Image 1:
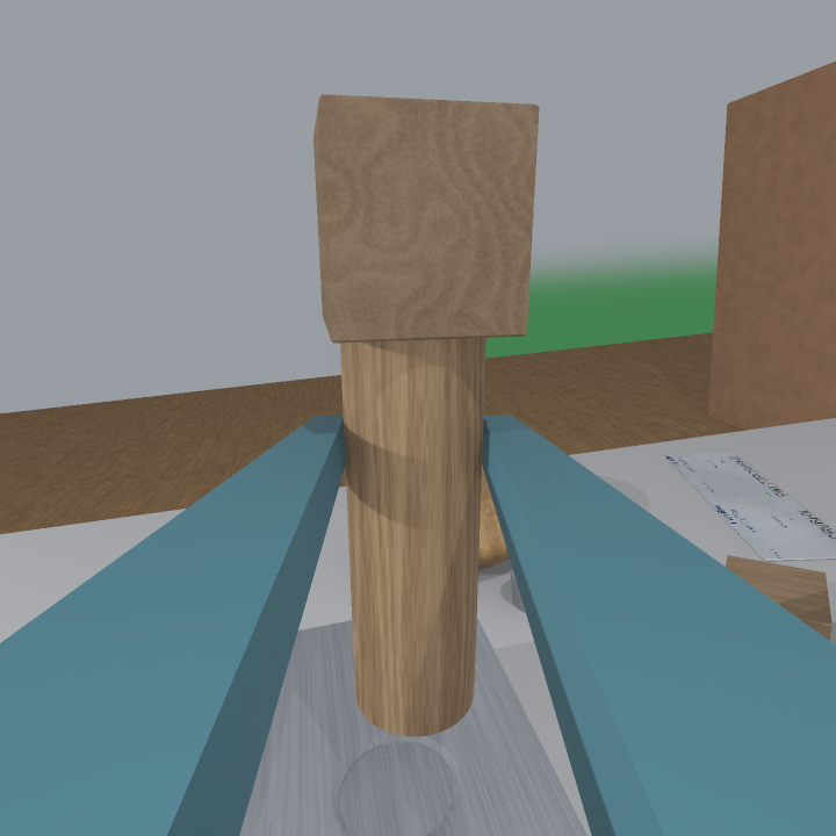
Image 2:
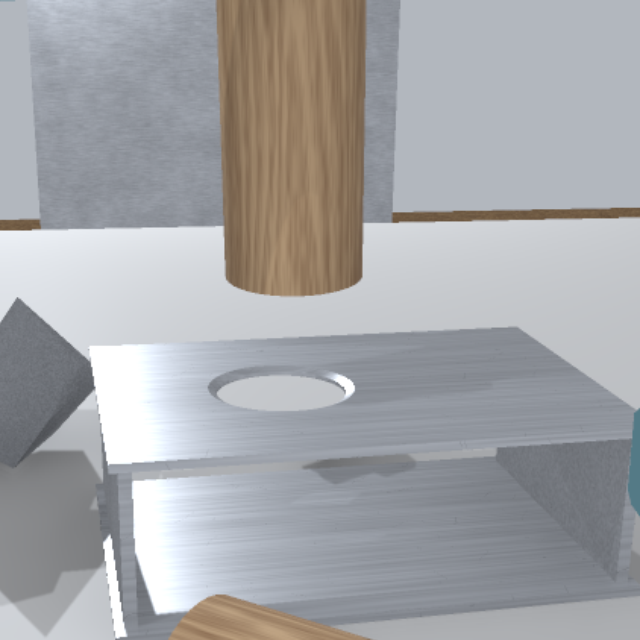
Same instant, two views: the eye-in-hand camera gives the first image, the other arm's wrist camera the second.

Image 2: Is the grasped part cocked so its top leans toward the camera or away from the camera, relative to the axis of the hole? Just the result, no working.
Toward

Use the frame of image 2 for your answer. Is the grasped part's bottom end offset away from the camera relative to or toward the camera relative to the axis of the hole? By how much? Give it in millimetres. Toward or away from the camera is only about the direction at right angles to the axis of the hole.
Toward, 7.6 mm

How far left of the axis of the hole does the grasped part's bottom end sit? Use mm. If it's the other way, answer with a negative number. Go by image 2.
-2.8

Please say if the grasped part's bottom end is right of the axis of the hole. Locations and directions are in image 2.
Yes
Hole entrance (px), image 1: (396, 785)
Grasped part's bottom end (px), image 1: (414, 687)
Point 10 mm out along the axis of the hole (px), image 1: (392, 756)
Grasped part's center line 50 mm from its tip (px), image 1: (413, 516)
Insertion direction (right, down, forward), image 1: [0.08, 0.96, 0.28]
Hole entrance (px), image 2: (281, 386)
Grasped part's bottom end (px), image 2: (293, 274)
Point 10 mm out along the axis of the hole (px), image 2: (281, 347)
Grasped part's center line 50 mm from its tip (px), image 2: (291, 47)
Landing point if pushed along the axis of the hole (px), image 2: (292, 397)
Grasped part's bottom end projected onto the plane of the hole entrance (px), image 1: (423, 774)

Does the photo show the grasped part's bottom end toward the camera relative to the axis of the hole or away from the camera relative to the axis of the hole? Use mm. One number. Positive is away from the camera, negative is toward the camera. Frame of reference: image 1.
+1.9
